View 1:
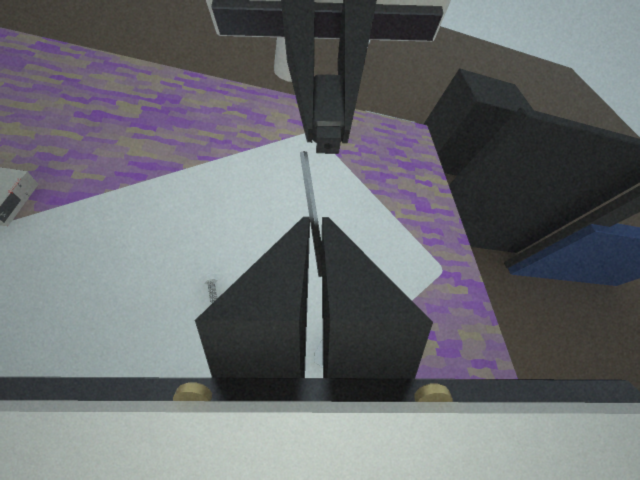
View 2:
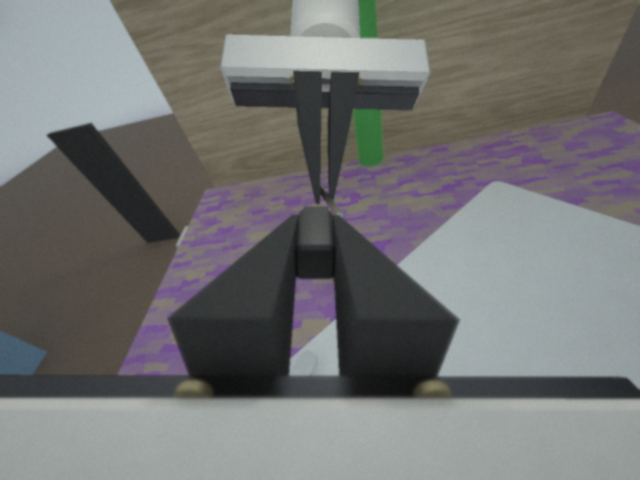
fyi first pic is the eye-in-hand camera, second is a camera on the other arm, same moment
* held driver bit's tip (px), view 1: (303, 152)
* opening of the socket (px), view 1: (328, 146)
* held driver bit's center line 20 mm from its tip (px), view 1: (311, 201)
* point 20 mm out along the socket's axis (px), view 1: (328, 192)
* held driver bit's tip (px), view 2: (339, 215)
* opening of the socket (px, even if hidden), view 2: (315, 218)
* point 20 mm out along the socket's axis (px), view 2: (315, 197)
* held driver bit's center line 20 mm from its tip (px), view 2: (329, 201)
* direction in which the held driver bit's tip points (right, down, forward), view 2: [0.17, 0.41, -0.90]
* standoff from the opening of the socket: 3.0 mm
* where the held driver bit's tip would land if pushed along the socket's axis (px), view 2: (340, 219)
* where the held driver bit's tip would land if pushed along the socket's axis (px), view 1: (303, 146)
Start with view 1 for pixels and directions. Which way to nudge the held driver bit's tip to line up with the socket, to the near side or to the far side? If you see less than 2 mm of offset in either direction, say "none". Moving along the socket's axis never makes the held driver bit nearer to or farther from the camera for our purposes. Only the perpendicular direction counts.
none
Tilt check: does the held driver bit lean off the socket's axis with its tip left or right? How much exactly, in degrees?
left, 9°
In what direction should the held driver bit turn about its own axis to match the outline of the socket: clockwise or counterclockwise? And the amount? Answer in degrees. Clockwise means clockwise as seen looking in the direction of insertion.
Unclear from this view: somewhere between 19° clockwise and 12° counterclockwise. A closer look or another angle would help.
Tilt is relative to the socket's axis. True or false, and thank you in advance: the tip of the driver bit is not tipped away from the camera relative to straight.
True
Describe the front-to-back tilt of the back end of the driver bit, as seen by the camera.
Leaning away from the camera
